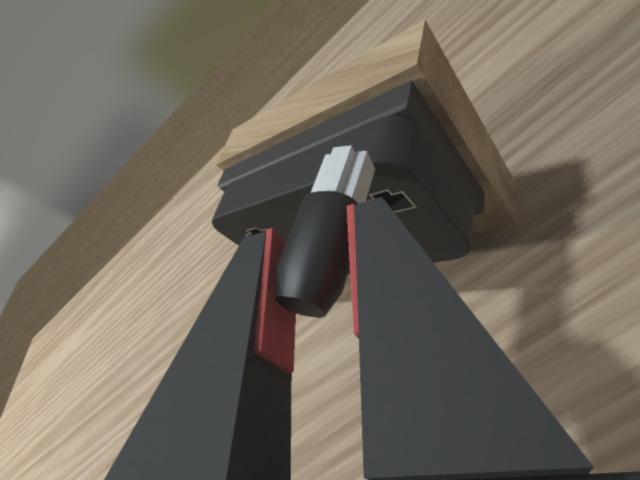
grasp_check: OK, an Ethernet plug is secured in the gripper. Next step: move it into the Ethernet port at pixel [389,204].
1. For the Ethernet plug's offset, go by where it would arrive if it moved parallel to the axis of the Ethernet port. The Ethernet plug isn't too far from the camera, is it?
No, it isn't.
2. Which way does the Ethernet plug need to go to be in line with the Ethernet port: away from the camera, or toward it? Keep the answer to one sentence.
It needs to go away from the camera.
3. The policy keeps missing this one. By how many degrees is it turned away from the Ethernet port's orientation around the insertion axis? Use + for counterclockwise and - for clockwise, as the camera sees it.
-15°
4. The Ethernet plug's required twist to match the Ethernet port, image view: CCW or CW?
CCW
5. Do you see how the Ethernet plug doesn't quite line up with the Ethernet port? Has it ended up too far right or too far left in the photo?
It's ended up too far left.
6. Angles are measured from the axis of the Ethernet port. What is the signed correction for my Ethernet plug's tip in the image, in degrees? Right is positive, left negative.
-3°
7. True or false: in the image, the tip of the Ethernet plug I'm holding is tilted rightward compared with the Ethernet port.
True
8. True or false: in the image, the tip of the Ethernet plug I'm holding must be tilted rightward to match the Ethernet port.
False
